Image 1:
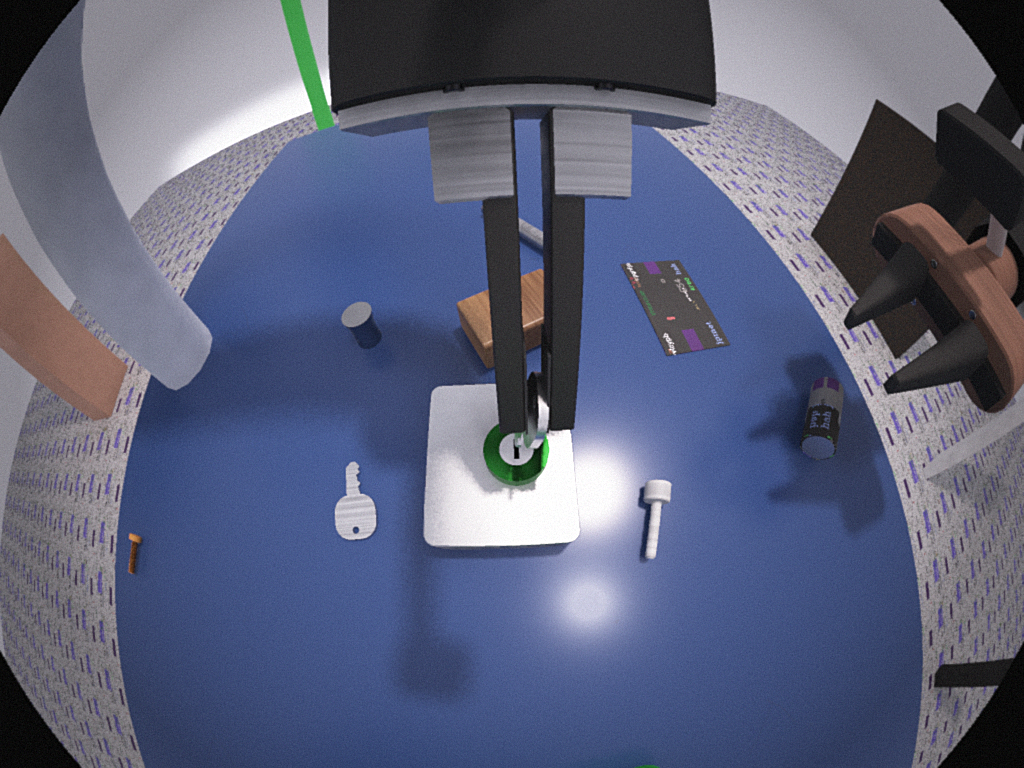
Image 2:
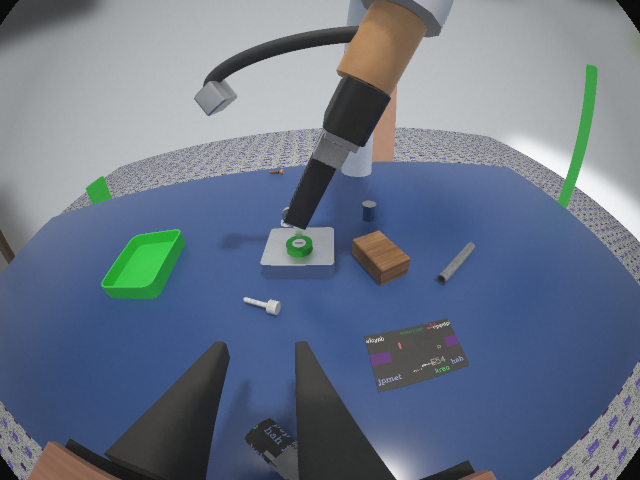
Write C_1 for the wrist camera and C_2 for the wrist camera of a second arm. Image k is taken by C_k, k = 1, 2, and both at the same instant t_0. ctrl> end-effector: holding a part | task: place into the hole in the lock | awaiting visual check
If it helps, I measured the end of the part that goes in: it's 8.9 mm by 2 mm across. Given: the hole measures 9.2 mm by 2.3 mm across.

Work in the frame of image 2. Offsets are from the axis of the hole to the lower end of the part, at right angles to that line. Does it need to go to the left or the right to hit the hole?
left

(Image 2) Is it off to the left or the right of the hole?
right

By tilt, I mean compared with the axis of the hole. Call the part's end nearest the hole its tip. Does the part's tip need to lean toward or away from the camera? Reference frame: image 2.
It needs to lean toward the camera.

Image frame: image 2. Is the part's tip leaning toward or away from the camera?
It's leaning away from the camera.

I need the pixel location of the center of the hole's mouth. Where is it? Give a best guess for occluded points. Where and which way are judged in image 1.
(516, 448)

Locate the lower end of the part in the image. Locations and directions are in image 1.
(516, 440)

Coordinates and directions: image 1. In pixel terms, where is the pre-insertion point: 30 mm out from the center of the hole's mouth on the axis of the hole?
(515, 421)

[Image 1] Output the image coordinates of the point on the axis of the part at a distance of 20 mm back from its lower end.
(527, 422)

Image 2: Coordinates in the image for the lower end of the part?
(299, 237)

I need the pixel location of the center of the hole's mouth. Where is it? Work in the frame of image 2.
(299, 243)

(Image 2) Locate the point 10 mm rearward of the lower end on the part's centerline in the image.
(297, 231)

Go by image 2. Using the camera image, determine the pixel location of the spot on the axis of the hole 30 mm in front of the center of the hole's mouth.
(296, 219)

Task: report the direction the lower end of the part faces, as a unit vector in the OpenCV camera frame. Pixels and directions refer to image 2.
[0.08, 0.66, 0.75]

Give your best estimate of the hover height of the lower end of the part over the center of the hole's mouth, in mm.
8 mm

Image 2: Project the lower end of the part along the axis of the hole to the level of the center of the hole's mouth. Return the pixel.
(299, 243)

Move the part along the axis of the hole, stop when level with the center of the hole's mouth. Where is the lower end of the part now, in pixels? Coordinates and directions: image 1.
(517, 447)
